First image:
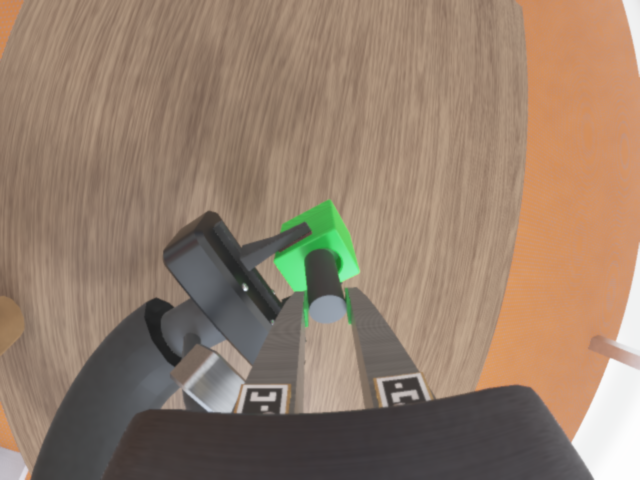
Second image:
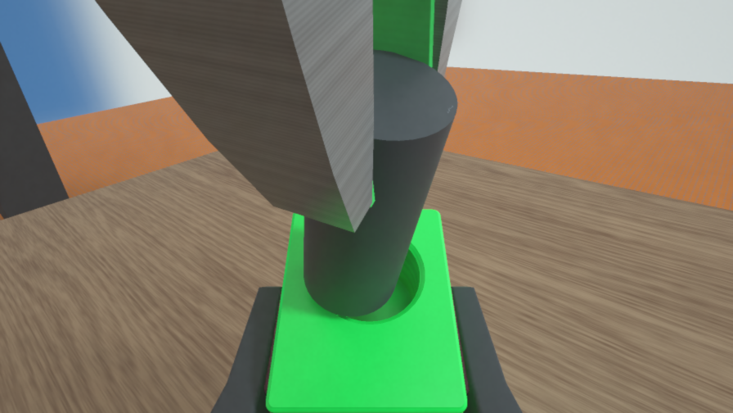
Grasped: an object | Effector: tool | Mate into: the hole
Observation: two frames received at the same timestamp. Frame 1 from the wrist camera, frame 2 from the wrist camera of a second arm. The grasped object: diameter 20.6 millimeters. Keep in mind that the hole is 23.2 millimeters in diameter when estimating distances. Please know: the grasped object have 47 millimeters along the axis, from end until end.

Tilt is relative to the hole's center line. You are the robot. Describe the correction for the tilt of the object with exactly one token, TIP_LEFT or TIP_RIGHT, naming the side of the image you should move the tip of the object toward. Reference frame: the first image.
TIP_RIGHT
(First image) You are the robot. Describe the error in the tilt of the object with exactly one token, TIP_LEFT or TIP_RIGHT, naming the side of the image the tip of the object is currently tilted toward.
TIP_LEFT
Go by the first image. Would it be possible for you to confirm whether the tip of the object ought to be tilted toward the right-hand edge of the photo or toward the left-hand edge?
It ought to be tilted toward the right-hand edge.
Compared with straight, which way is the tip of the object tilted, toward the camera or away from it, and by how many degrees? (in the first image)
Toward the camera, 5.5°
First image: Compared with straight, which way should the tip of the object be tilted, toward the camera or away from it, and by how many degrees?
Away from the camera, 5.5°
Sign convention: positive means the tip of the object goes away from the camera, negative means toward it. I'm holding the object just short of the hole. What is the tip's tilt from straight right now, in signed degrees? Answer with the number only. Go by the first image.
-5.5
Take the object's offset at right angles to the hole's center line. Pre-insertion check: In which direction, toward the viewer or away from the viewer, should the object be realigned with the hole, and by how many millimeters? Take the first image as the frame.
Away from the viewer, 3.0 mm
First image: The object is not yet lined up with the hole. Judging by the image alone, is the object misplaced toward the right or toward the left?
Toward the left
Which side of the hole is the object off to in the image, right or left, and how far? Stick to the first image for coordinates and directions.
Left, 3.3 mm
